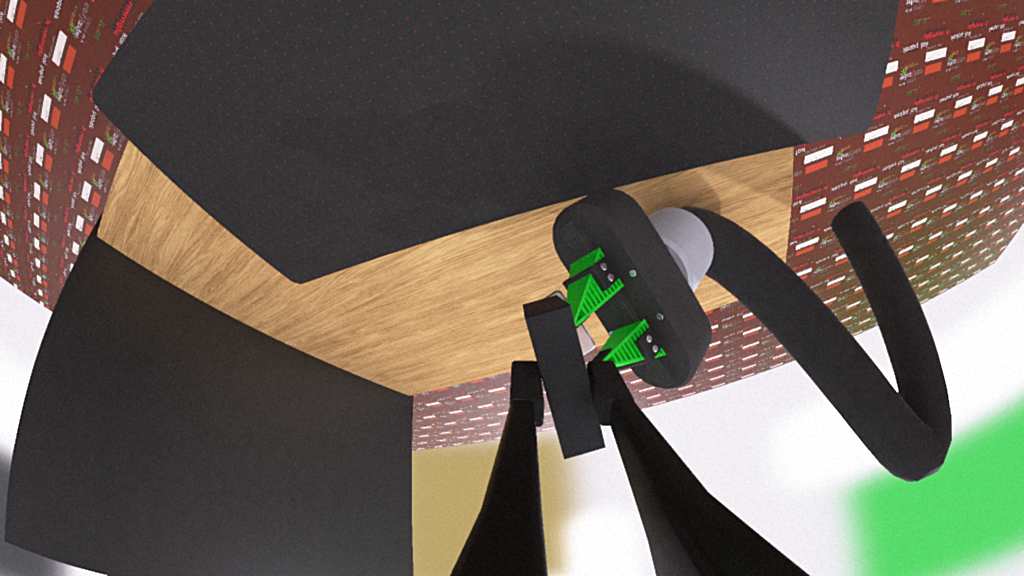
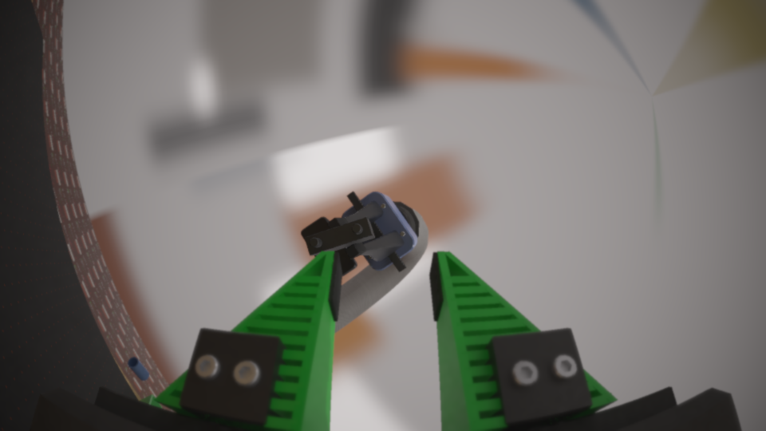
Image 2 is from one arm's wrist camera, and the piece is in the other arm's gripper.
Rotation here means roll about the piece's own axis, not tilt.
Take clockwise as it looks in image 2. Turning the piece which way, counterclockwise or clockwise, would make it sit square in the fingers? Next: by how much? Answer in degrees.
Counterclockwise, 16.5 degrees
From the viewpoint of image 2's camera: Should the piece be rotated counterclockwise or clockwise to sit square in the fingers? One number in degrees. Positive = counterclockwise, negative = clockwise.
16.5
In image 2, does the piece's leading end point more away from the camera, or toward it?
Toward
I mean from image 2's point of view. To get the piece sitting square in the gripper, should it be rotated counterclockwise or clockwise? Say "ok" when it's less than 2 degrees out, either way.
Counterclockwise
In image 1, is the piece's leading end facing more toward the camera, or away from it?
Away
